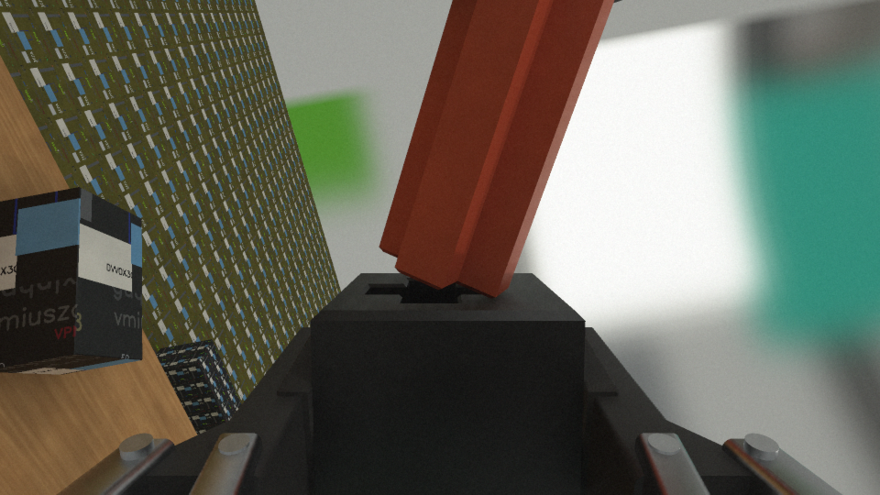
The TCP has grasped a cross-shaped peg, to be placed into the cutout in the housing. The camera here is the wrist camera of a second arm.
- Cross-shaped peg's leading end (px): [442, 271]
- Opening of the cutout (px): [430, 288]
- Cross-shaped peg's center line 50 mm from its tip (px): [516, 51]
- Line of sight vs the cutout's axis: 79 degrees
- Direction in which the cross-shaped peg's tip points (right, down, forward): [-0.31, 0.93, 0.22]
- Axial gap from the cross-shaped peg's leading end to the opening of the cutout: 4.7 mm
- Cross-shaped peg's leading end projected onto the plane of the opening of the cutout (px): [442, 291]
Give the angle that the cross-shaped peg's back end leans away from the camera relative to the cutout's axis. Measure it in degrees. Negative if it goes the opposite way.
-8
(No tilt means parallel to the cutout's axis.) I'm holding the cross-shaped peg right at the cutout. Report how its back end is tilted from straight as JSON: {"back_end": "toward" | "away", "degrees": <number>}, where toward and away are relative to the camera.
{"back_end": "toward", "degrees": 8}
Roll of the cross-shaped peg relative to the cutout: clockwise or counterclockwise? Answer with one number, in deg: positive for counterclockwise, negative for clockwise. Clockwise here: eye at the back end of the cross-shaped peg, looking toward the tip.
-21
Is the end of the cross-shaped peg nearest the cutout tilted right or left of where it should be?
left
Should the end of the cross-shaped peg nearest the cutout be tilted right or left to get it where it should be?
right
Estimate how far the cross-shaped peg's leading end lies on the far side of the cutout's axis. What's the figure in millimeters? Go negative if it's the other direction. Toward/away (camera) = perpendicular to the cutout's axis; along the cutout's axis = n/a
-3.3
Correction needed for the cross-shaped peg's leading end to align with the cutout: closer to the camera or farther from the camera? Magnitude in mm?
Farther, 3.3 mm
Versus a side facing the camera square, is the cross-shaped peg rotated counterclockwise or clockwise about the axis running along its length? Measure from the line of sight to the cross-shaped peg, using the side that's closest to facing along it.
Clockwise
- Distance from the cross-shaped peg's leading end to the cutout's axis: 4.4 mm
